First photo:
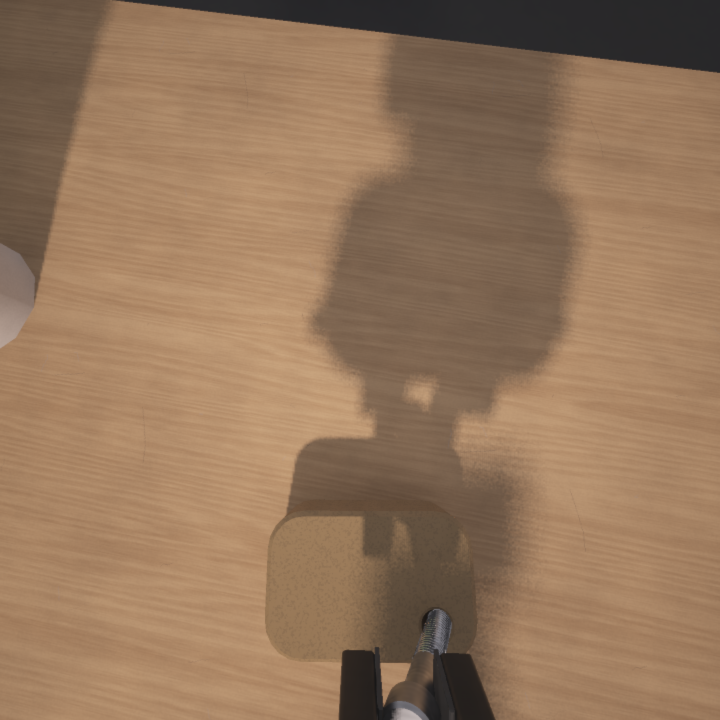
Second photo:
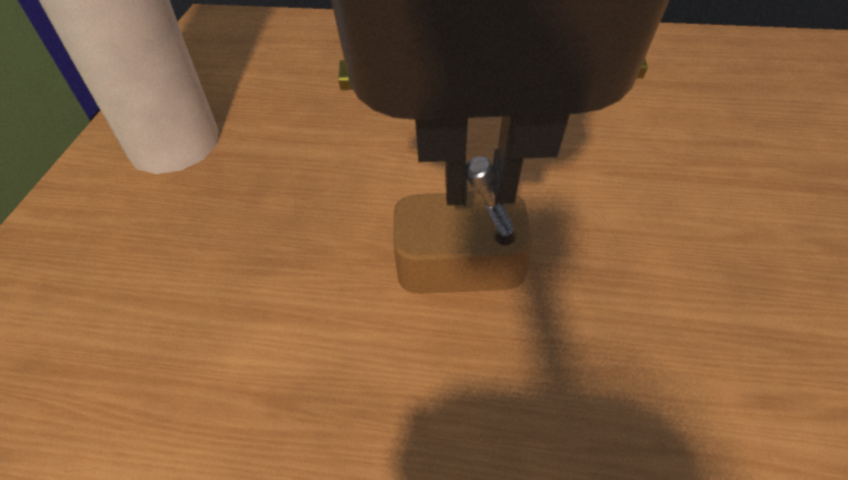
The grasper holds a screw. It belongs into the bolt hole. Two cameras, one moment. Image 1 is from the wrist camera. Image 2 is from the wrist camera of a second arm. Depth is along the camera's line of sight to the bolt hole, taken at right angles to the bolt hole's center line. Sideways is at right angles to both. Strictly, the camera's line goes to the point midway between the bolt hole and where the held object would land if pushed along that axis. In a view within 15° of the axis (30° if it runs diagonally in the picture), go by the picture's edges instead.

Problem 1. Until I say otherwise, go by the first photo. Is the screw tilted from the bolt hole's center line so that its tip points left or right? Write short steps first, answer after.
Tip at (439, 621)
30 mm back along its center line: (423, 679)
If it were straight, that would be at (464, 675)
The difference has a component of 39.7 px left
At about 4.03 px/mm, that's 39.7 / 4.03 = 9.9 mm
Its rear end leans asin(9.9 / 30) = 19° that way, so its tip points right
Answer: right

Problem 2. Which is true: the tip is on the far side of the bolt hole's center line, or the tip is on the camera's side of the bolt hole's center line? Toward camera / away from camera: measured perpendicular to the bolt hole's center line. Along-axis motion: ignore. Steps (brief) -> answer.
The first photo: tip at (439, 621), bolt hole at (436, 626)
The second photo: tip at (506, 229), bolt hole at (505, 236)
Let g be the gap along the axis, d the offset away from the first photo's camera, and s the offset to the right in the first photo
s ≈ 1.6 mm
In the first photo it looks -0.8 mm out along the axis: 0.4 g + 0.92 d - 0.01 s = -0.8
In the second photo it looks 3.5 mm out along the axis: 0.66 g - 0.61 d + 0.44 s = 3.5
Solving: g = 2.5 mm, d = -1.9 mm
Answer: camera's side
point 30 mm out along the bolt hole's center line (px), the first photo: (460, 680)
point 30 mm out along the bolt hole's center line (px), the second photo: (509, 194)
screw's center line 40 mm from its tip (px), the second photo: (483, 180)
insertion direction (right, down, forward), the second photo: [0.04, 0.65, 0.76]
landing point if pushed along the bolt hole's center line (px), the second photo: (505, 233)
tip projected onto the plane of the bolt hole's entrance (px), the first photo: (437, 618)
